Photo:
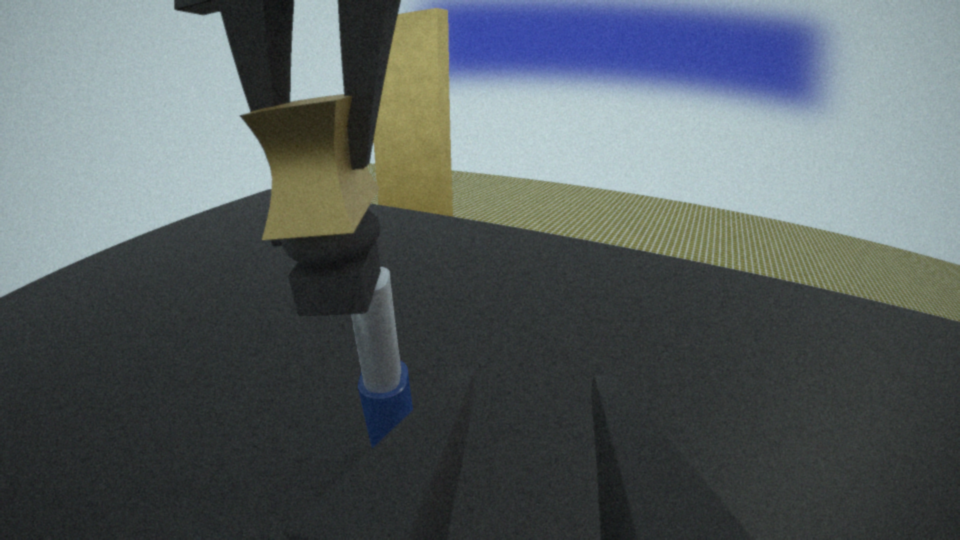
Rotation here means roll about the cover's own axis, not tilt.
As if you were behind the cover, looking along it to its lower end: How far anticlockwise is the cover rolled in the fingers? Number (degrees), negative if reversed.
0
